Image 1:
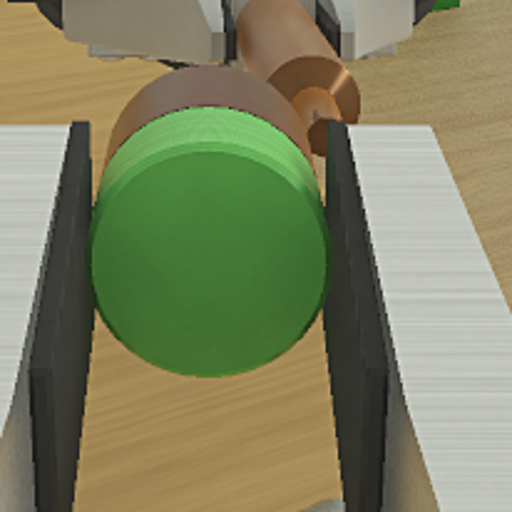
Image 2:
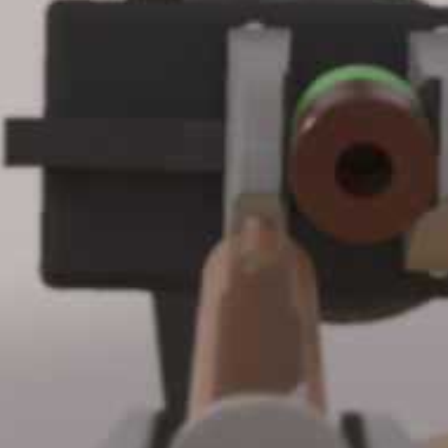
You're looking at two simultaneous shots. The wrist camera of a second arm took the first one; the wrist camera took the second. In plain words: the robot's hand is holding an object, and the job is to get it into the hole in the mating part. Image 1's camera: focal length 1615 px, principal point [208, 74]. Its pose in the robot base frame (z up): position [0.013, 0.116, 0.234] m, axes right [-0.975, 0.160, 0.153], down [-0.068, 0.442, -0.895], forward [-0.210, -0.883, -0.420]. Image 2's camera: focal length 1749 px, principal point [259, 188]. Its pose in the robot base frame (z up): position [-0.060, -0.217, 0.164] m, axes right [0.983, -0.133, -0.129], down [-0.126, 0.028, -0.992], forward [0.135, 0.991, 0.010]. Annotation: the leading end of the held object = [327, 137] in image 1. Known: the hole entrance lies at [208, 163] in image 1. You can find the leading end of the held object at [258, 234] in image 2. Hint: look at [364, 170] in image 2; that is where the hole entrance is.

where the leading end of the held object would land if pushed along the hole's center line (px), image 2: [264, 193]
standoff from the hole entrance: 20.9 mm
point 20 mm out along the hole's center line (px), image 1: [208, 109]
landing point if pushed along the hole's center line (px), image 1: [343, 197]
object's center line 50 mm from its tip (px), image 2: [258, 404]
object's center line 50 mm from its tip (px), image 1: [287, 59]

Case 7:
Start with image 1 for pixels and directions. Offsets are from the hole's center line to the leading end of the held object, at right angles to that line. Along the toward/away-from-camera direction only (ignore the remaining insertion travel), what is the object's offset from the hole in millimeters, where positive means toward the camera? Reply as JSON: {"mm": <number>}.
{"mm": -4.9}

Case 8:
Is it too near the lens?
No
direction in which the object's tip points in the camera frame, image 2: [0.00, -0.26, 0.97]

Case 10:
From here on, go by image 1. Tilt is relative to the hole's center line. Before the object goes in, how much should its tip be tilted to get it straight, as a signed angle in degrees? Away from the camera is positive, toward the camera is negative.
+3°
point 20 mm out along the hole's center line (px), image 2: [368, 206]

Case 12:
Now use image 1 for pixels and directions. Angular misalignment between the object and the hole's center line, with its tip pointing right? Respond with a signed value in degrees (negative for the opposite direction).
+2

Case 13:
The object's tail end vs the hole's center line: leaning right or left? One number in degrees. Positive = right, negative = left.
-2

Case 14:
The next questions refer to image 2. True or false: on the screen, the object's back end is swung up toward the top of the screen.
False

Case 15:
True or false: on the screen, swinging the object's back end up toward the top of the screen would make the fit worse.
False

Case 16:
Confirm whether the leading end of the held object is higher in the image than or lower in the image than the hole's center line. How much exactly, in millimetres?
lower, 3.0 mm

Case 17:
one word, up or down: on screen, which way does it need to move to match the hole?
up
